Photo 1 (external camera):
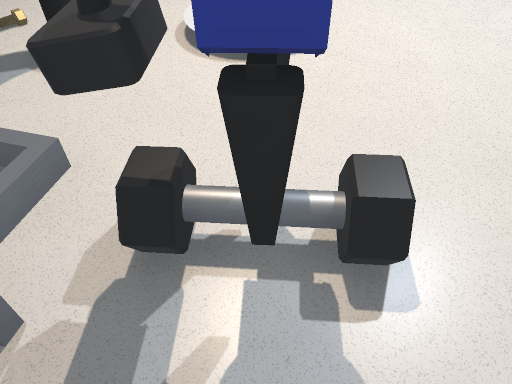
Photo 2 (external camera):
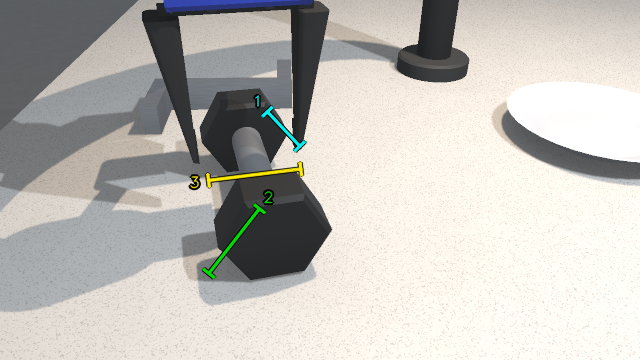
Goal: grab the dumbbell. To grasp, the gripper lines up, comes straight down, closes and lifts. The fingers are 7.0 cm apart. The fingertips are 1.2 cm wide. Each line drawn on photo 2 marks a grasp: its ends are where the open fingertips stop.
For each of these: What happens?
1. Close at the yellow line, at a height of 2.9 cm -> It's held firmly, and lifts cleanly.
